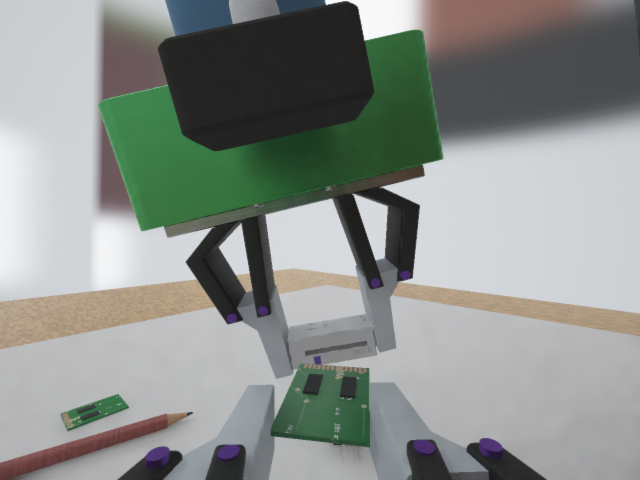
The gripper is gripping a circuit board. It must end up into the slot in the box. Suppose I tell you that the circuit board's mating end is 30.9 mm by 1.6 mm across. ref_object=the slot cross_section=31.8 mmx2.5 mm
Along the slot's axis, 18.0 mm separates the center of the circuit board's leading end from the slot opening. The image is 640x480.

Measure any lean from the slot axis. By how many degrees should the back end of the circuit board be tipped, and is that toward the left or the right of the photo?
11°, toward the right.

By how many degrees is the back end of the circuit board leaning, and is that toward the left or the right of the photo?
11°, toward the left.

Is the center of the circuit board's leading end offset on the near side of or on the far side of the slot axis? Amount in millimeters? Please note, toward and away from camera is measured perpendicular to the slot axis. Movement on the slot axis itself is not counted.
near side, 0.9 mm

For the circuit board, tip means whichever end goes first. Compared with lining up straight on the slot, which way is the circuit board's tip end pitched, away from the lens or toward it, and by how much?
Away from the lens, 4°

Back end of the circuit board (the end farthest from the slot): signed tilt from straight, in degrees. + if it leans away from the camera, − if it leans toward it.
-4°

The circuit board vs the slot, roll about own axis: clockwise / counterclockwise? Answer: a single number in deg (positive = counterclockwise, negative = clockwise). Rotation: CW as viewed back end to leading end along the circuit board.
-8

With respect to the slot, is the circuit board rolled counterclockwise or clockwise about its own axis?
clockwise
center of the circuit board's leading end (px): (334, 367)
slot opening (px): (336, 348)
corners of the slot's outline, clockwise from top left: (305, 351), (366, 340), (367, 345), (305, 355)
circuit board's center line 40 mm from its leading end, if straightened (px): (346, 437)
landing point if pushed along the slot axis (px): (330, 347)
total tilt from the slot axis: 12°
